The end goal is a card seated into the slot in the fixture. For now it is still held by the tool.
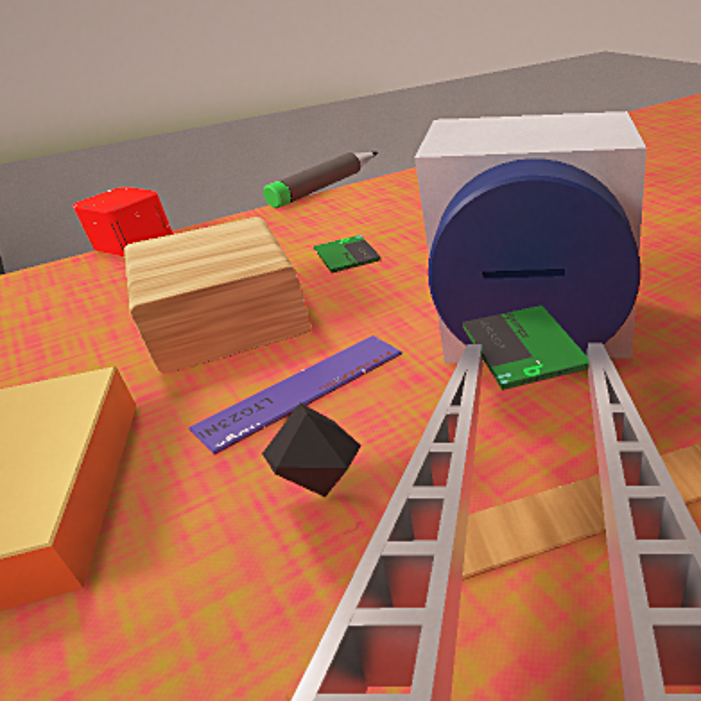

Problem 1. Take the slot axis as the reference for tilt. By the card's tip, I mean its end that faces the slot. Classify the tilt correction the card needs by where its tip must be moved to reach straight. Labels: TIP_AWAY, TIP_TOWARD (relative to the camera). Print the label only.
TIP_TOWARD
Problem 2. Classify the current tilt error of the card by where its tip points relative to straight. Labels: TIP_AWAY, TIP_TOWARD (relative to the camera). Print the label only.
TIP_AWAY
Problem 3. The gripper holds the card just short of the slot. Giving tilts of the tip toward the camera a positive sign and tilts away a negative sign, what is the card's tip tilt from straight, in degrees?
-2°
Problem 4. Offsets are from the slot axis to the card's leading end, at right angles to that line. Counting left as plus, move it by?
-5 mm
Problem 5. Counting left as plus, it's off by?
5 mm
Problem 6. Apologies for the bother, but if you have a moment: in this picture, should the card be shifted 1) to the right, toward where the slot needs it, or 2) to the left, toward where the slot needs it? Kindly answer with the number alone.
1
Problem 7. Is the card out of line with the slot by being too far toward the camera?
No
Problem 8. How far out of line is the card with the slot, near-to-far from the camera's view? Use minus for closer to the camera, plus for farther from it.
+8 mm
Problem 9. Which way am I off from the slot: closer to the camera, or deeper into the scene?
Deeper into the scene.
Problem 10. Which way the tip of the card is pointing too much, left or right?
It points too much to the left.
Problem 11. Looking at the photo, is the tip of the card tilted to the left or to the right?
To the left.
